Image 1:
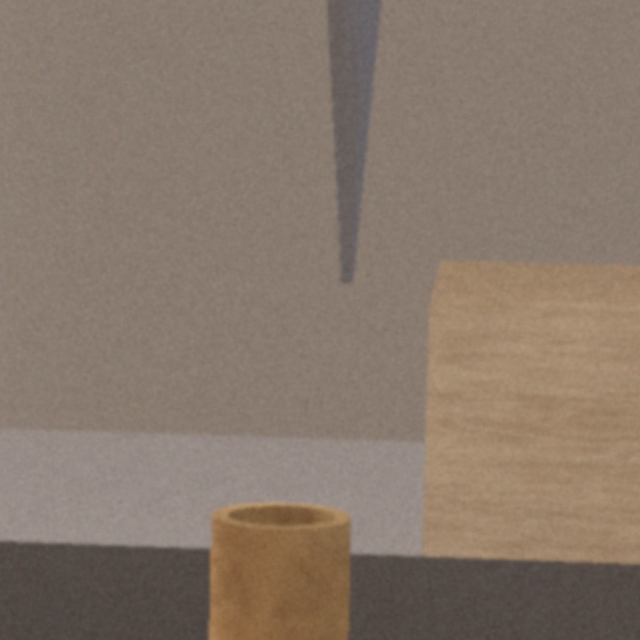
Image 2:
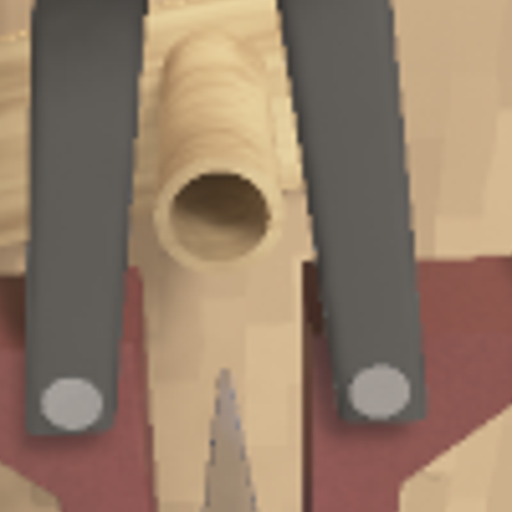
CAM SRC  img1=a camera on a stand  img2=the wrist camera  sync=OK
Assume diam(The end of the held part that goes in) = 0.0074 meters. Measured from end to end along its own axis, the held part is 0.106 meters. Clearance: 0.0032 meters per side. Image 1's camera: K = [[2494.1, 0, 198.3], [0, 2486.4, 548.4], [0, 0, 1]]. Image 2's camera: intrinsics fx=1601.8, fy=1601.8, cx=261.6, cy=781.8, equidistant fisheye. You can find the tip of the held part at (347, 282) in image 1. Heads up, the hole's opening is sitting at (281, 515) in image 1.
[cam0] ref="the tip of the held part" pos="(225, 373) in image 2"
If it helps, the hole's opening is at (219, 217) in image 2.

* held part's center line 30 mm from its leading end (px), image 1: (353, 35)
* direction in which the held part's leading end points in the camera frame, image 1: [-0.01, 0.98, 0.20]
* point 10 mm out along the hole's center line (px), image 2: (220, 248)
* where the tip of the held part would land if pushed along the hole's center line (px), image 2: (221, 266)
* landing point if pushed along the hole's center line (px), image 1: (341, 518)
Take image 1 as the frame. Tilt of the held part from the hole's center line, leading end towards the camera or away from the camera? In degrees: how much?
0°
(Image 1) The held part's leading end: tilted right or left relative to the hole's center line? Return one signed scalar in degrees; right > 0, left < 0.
0
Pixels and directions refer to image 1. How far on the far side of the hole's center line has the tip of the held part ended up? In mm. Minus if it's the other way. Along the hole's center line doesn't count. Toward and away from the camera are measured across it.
-1.0
